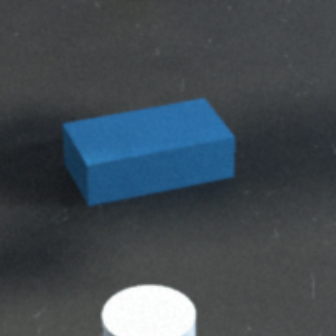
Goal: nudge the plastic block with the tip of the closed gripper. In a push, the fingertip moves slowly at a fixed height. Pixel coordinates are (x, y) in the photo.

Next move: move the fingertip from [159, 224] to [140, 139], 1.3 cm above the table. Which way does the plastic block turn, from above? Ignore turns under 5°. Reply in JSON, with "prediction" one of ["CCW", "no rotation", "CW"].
{"prediction": "CW"}
